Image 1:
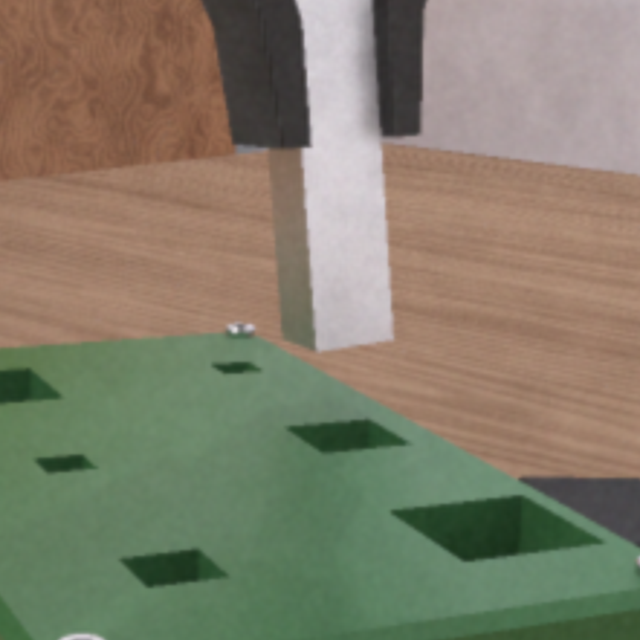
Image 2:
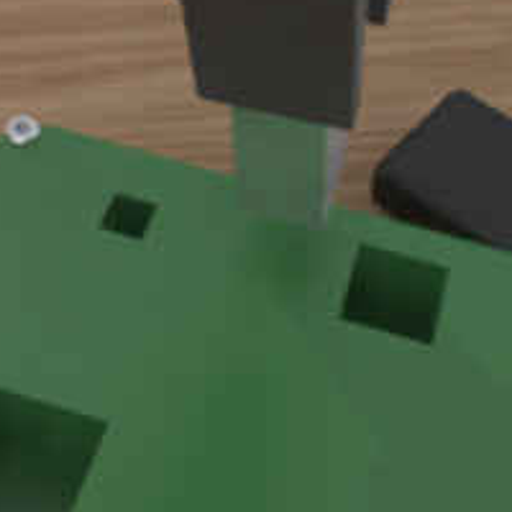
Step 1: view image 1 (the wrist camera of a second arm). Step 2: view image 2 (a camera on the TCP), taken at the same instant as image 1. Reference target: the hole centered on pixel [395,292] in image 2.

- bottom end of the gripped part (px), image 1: (337, 339)
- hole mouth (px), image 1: (347, 435)
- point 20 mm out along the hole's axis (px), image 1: (351, 318)
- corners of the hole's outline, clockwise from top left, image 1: (282, 427), (369, 418), (413, 444), (323, 453)
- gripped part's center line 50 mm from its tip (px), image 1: (317, 53)
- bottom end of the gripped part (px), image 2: (292, 184)
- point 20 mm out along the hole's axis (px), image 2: (415, 224)
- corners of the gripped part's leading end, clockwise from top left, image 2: (263, 142), (345, 160), (323, 230), (238, 209)
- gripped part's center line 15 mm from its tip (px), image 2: (292, 131)
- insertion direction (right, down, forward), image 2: [-0.10, 0.67, 0.74]
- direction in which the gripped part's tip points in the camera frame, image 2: [0.00, 0.63, 0.78]
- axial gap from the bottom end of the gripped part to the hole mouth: 11.0 mm
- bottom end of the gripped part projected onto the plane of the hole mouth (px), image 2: (286, 222)
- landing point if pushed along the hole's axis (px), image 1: (335, 399)
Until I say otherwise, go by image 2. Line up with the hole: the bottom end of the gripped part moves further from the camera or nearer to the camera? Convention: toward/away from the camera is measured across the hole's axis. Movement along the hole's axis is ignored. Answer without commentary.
nearer
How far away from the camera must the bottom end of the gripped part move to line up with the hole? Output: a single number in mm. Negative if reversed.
-9.4
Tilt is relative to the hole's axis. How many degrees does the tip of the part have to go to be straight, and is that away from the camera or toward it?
4°, toward the camera
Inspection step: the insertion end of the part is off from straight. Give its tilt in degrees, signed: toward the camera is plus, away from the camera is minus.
-4°
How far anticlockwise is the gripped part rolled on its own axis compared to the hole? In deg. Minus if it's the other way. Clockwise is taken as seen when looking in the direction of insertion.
0
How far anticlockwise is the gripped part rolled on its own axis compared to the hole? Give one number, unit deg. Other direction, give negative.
0
